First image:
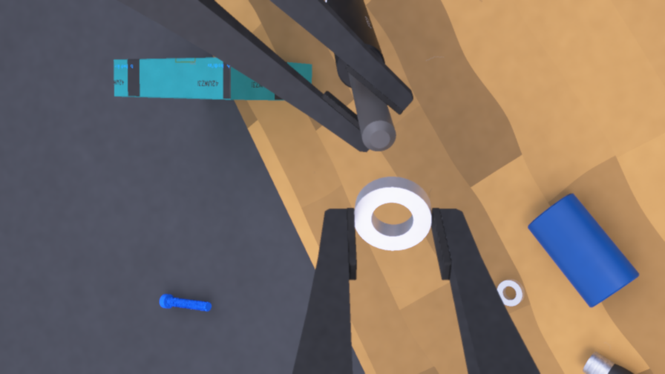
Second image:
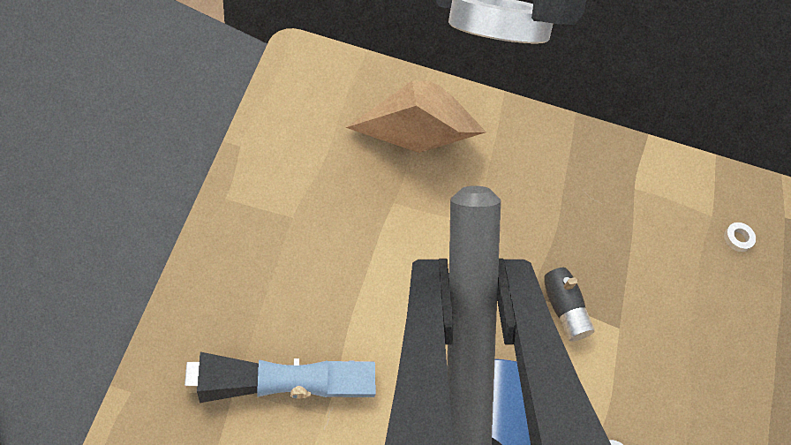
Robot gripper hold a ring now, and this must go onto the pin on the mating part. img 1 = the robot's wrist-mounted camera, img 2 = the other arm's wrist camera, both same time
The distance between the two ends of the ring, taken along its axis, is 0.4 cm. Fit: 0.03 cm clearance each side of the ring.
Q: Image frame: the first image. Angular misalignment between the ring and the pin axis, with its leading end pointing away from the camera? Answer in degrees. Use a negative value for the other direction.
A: -1.2
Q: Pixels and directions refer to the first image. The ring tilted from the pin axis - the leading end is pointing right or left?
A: right
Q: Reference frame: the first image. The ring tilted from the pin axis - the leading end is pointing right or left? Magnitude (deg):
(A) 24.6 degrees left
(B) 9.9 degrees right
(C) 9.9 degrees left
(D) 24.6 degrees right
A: B
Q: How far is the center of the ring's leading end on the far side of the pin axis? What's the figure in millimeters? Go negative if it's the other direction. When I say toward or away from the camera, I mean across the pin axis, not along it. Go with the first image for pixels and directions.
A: +3.8
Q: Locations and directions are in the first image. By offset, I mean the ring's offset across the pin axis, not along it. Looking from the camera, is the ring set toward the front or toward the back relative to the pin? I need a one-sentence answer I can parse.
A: It is set toward the back.
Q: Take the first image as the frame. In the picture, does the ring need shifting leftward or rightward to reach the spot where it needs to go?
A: It needs shifting rightward.
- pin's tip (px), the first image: (379, 139)
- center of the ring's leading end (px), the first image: (392, 207)
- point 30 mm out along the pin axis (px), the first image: (396, 203)
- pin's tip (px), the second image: (475, 189)
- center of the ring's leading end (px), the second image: (498, 31)
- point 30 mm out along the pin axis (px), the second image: (481, 1)
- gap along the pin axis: 25.3 mm
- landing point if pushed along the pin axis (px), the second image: (492, 185)
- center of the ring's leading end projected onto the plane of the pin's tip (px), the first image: (379, 153)
